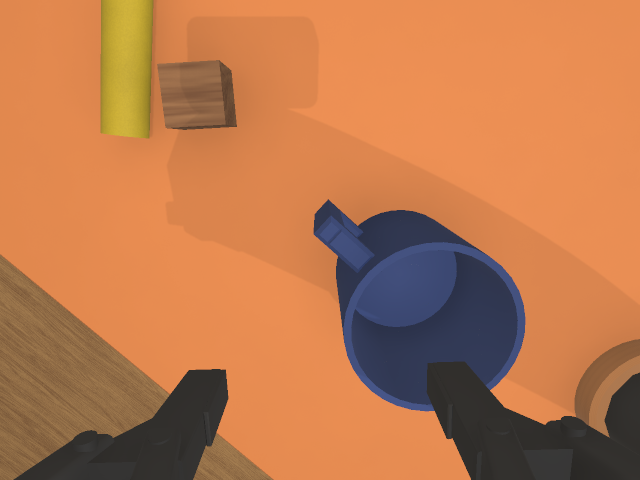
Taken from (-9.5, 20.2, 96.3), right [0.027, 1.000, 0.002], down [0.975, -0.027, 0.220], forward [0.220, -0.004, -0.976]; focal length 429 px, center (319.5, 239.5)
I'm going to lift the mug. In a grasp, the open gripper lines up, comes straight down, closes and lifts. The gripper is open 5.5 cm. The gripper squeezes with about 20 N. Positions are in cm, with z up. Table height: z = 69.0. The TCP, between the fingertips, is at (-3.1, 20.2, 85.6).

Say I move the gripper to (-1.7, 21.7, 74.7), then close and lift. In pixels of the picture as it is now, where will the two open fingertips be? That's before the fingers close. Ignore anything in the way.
(299, 295) and (403, 291)

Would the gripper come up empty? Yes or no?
No

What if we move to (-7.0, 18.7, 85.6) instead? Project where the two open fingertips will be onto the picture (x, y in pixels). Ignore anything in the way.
(157, 249) and (372, 242)

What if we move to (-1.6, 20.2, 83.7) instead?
(243, 394) and (411, 389)

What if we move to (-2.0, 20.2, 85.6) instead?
(230, 419) and (425, 413)

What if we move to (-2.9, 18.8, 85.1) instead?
(180, 384) and (371, 378)

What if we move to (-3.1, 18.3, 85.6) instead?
(156, 385) and (355, 379)

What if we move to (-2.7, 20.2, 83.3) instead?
(242, 358) and (409, 353)

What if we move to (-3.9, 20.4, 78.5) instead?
(263, 277) and (390, 273)
